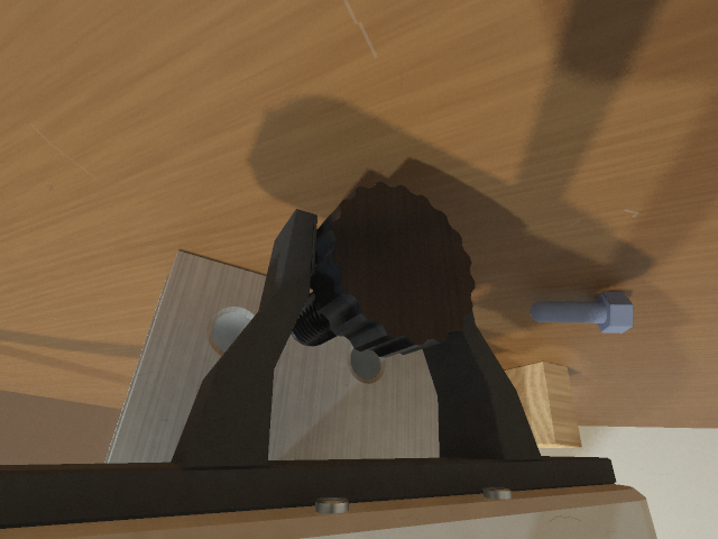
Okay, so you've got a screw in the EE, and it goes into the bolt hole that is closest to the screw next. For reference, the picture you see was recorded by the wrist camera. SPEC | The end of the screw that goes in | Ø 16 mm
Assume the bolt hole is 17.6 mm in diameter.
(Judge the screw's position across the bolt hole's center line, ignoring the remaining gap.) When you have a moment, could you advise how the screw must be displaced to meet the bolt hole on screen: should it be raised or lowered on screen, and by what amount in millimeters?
Raised, 4.7 mm

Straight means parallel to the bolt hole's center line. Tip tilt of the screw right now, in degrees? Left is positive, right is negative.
-2°

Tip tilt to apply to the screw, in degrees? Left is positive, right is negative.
+2°

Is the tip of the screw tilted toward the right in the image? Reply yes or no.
yes

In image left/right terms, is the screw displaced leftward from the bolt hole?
No
